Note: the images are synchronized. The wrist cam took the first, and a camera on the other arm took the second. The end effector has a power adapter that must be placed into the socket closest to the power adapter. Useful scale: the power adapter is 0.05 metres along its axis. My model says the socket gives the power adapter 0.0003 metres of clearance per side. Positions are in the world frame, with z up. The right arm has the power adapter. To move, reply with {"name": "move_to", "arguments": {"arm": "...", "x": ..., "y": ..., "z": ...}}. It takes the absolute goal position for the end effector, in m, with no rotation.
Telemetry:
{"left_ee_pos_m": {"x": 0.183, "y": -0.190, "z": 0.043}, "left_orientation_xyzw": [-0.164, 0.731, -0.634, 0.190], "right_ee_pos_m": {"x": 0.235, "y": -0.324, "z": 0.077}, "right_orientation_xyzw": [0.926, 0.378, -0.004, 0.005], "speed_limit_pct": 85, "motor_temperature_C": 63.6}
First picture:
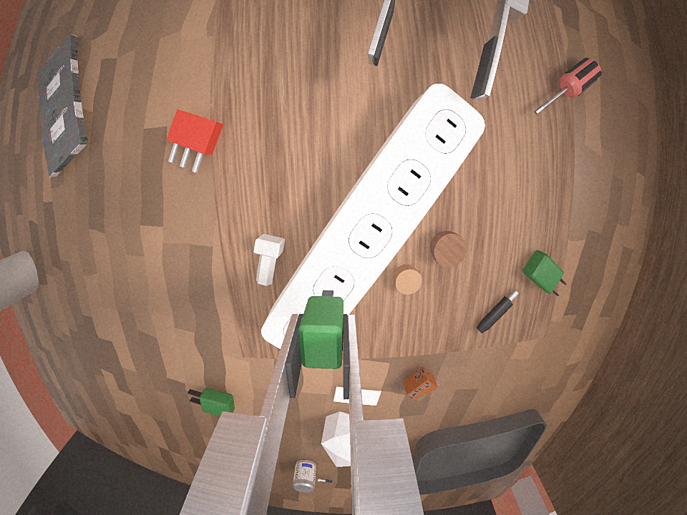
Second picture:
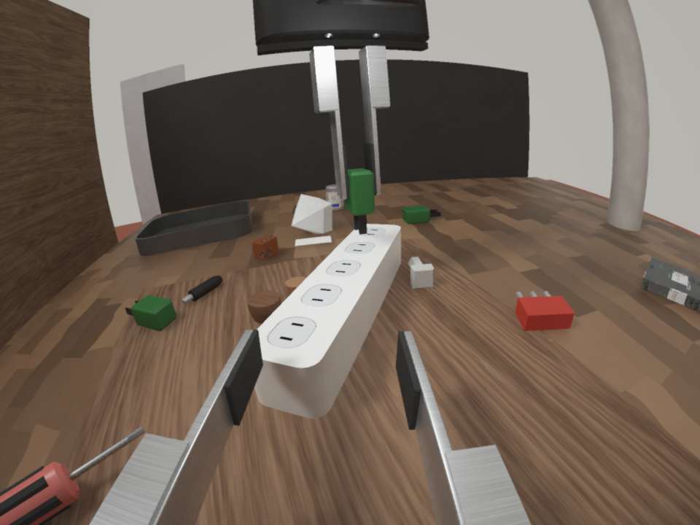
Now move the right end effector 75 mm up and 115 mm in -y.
{"name": "move_to", "arguments": {"arm": "right", "x": 0.235, "y": -0.439, "z": 0.152}}
